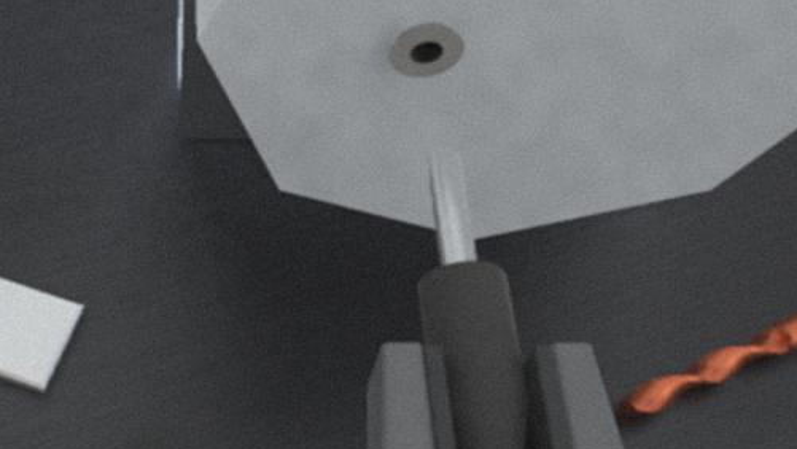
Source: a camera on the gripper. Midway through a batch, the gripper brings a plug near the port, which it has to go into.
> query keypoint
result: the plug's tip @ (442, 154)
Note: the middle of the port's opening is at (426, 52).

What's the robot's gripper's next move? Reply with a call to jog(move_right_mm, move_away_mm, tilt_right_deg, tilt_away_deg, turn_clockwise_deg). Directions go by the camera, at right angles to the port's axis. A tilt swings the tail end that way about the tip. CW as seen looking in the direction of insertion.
jog(0.0, 0.0, 0, 0, 0)
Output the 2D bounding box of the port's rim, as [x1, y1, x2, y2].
[409, 41, 443, 63]
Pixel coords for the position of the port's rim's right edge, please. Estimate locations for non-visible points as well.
(443, 49)
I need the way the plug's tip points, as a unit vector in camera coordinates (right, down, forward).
[0.00, -0.86, 0.51]
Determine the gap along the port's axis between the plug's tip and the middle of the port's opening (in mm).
16.2 mm
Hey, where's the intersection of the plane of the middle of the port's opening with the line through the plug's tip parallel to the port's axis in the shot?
(426, 52)
